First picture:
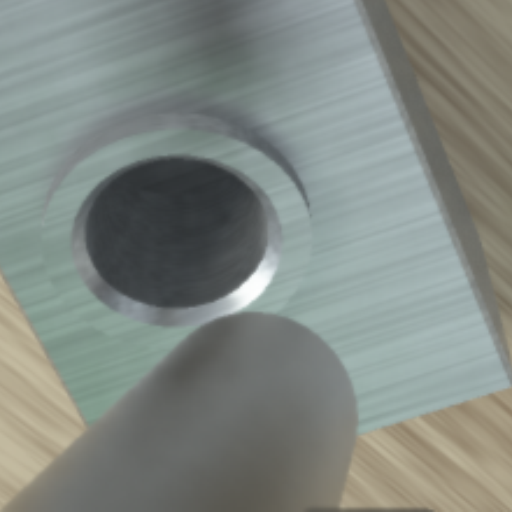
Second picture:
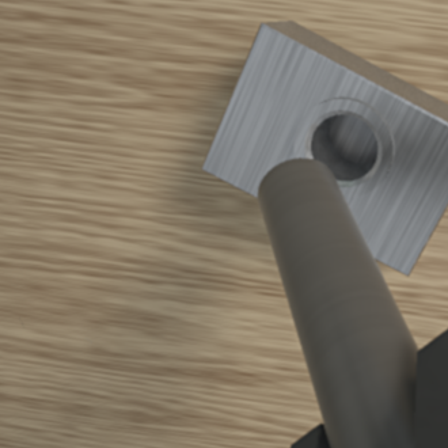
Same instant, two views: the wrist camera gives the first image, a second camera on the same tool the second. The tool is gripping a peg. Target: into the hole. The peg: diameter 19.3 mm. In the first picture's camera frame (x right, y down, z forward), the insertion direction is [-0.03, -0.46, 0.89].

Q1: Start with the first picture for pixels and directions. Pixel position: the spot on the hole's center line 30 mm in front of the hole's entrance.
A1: (179, 441)

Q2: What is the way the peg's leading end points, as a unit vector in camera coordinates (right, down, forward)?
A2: [0.11, 0.08, 0.99]

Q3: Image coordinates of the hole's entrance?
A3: (177, 243)

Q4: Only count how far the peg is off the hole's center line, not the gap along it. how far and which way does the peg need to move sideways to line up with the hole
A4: 6.9 mm left

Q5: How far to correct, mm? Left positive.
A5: 6.9 mm

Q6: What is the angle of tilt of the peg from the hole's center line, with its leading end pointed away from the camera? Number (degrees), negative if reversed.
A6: 32

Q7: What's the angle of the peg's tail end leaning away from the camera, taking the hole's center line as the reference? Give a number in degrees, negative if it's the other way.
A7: -32

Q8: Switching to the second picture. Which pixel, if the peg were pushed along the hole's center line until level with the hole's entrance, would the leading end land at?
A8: (326, 165)

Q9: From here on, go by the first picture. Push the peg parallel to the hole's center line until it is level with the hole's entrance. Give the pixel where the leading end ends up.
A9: (242, 241)

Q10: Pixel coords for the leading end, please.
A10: (253, 417)

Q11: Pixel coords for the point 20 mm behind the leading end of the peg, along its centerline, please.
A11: (229, 459)

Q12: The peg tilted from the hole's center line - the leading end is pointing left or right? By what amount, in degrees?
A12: 7° right

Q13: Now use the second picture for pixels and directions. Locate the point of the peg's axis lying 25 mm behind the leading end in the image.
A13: (322, 255)

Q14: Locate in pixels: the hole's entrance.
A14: (343, 149)

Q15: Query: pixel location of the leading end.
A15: (297, 191)

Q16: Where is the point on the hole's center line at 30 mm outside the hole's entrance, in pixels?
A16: (314, 177)

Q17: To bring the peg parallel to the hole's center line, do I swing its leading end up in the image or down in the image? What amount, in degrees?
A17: 18° down

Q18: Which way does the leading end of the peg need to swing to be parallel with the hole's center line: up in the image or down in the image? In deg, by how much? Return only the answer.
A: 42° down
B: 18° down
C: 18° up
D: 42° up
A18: B
